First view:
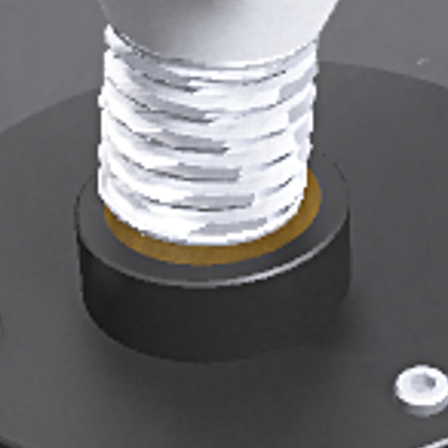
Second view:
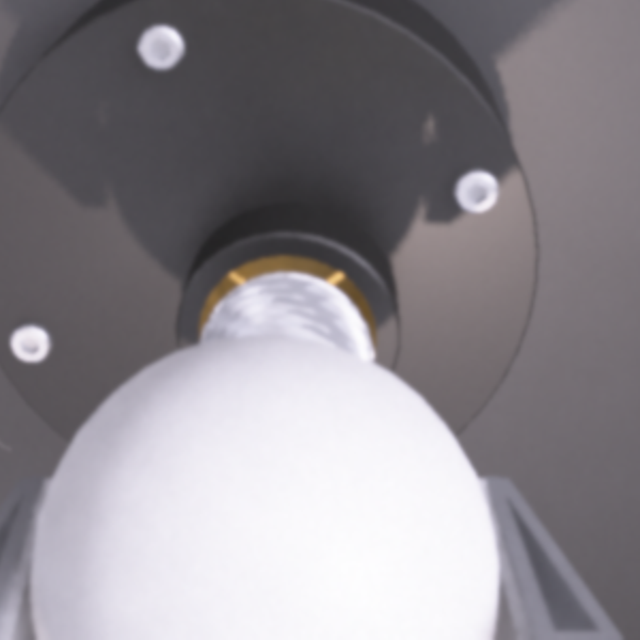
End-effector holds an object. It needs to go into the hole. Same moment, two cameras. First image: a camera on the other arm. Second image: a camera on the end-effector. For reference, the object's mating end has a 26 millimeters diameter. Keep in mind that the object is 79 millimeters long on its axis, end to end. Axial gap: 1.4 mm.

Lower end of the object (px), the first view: (202, 190)
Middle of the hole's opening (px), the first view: (212, 199)
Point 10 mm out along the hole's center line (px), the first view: (208, 131)
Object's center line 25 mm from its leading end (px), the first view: (214, 14)
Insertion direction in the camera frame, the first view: [0.00, 0.89, 0.45]
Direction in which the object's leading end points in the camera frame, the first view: [-0.11, 0.89, 0.44]
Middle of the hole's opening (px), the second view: (287, 336)
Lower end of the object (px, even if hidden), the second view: (286, 349)
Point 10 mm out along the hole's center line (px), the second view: (283, 371)
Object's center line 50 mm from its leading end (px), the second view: (267, 537)
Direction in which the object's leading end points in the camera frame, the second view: [0.06, -0.22, 0.97]
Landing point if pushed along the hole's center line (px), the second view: (287, 344)
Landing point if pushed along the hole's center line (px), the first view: (202, 200)
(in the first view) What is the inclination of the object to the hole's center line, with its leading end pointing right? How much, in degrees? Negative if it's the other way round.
-6.3
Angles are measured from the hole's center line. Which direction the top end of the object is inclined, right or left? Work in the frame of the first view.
It is inclined to the right.
